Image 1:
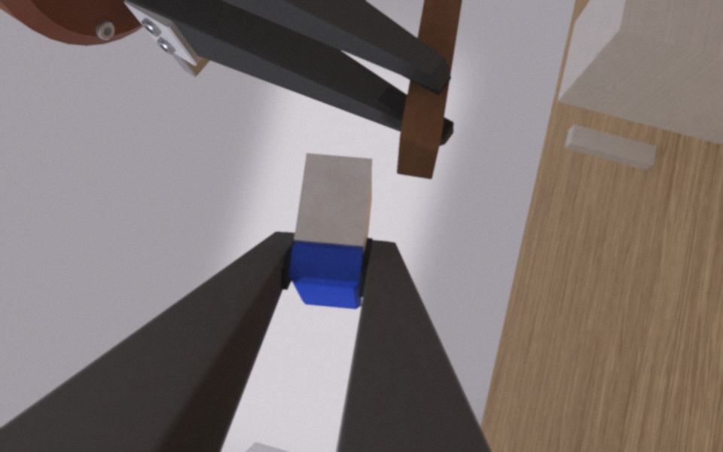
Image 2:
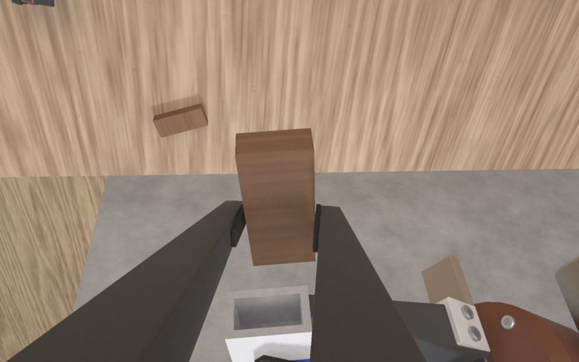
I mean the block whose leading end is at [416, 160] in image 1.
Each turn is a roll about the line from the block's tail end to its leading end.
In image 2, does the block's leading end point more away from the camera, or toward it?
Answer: Away
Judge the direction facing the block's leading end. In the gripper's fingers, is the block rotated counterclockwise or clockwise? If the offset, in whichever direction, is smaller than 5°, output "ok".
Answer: Clockwise
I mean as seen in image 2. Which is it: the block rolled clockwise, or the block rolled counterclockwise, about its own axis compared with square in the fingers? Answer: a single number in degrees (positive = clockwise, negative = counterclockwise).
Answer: -9
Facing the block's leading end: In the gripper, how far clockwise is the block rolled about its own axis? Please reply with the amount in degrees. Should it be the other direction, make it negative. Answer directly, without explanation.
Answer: 9
